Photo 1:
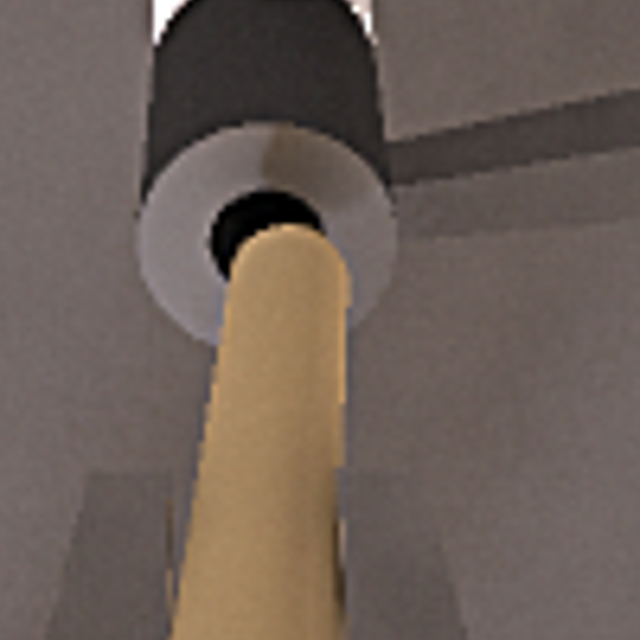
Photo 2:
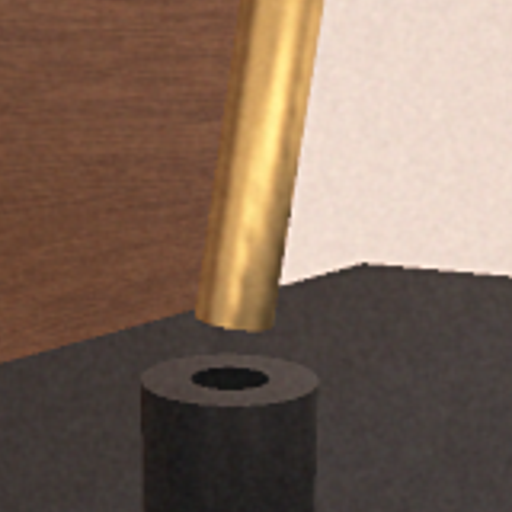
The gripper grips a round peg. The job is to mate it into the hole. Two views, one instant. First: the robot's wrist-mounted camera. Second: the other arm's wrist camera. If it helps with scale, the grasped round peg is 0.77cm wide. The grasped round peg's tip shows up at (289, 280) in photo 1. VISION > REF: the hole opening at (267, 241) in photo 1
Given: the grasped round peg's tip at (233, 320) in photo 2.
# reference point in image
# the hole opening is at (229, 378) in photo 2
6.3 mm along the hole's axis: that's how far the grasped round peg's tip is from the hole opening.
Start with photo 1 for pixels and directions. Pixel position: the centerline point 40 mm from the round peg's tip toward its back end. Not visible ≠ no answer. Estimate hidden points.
(259, 579)

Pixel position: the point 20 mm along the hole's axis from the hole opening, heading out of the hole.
(270, 399)

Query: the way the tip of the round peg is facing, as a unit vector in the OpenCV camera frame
[0.03, -0.22, 0.97]

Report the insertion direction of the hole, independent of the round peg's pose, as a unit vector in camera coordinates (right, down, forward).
[-0.02, -0.35, 0.94]

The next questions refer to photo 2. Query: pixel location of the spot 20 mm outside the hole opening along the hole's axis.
(231, 177)

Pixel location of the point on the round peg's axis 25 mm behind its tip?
(273, 58)

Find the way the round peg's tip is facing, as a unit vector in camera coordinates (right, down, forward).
[-0.14, 0.96, 0.23]

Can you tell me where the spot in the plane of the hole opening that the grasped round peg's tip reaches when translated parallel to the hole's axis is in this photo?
(233, 382)

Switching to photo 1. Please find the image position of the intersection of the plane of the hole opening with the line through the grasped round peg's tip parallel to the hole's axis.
(287, 235)

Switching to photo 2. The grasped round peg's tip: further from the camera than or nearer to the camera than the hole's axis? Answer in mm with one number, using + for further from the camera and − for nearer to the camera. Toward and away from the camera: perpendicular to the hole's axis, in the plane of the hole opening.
-1

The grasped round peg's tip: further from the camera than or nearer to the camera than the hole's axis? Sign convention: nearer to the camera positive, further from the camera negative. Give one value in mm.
1

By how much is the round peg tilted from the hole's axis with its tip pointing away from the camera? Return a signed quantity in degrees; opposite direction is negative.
-2

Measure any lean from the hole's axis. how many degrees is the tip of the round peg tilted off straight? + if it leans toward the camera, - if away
+2°

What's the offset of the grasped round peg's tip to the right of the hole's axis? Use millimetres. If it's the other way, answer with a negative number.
0

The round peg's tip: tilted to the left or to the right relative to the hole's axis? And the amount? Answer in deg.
Left, 8°

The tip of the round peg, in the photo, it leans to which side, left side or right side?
left
